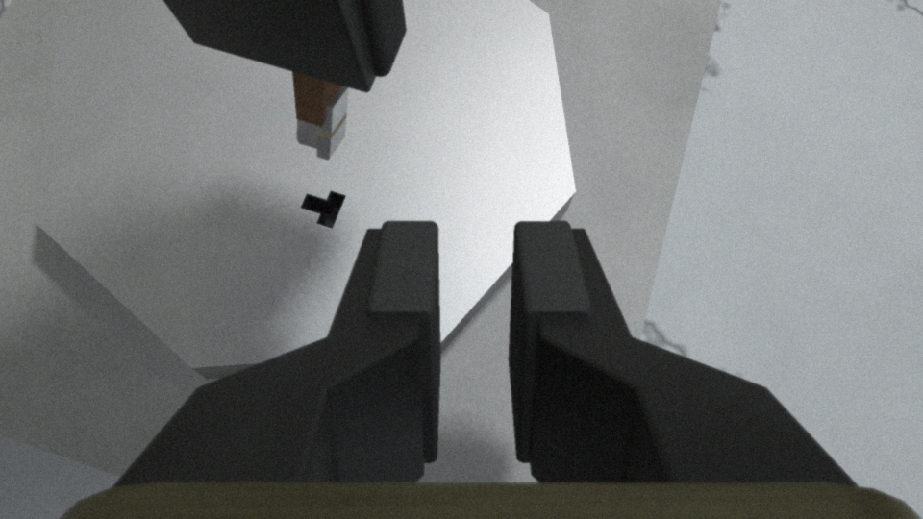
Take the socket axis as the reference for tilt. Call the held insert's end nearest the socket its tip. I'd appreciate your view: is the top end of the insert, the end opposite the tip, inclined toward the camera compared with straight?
No
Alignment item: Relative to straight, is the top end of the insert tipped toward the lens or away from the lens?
The top end is tipped 21.8° away from the lens.
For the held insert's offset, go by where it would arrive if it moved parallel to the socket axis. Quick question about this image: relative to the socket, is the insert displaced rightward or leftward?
It's displaced rightward.
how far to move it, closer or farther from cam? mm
farther, 5 mm
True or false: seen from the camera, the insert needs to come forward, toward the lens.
False
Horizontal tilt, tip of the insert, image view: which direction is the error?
Left
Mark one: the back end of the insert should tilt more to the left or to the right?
left
